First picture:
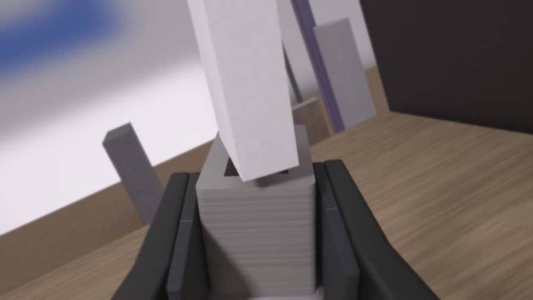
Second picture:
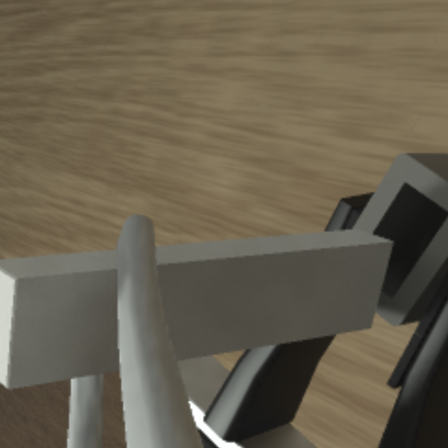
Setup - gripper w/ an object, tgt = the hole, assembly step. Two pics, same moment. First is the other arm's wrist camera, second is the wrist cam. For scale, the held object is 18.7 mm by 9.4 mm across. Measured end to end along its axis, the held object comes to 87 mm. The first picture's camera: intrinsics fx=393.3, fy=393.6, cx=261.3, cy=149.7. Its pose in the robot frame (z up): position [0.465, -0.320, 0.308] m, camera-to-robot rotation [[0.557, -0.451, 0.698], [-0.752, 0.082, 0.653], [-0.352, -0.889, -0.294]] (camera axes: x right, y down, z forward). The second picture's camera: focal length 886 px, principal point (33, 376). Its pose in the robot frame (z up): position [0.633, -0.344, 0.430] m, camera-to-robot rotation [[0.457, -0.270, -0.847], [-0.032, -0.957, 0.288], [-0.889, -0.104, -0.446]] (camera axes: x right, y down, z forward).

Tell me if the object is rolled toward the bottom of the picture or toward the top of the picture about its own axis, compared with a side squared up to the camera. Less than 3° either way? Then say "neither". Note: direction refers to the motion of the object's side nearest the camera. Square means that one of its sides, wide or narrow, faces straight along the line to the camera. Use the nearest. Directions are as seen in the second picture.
down
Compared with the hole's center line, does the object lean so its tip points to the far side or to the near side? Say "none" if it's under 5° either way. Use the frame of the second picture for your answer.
near side
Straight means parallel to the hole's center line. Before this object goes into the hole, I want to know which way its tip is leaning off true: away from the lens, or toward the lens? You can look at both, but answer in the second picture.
Toward the lens
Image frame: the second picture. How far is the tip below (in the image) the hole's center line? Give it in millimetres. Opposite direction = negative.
+6.9
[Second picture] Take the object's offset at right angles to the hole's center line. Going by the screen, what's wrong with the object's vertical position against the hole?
It's low
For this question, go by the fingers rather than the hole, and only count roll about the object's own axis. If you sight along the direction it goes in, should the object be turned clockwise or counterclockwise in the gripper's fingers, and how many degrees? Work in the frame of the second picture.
Clockwise, 19 degrees
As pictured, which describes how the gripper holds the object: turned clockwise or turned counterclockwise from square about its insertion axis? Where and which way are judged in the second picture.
It's held turned counterclockwise from square.
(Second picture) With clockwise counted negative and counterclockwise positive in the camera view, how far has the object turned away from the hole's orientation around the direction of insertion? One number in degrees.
+19°
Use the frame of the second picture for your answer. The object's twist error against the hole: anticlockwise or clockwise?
The twist error is anticlockwise.
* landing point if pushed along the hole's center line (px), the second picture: (375, 277)
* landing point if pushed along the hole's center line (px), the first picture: (257, 171)
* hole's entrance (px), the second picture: (398, 241)
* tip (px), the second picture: (365, 278)
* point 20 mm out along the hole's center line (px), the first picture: (251, 52)
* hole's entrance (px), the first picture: (258, 151)
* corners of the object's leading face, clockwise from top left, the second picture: (357, 229), (394, 241), (372, 328), (337, 313)
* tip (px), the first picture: (255, 151)
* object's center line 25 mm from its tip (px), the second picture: (278, 289)
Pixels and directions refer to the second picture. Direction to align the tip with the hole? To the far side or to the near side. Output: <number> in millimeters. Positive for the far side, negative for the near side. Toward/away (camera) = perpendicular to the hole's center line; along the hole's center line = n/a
-5.7
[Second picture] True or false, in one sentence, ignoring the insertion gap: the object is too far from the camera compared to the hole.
True, it is too far from the camera.
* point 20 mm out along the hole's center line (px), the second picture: (341, 246)
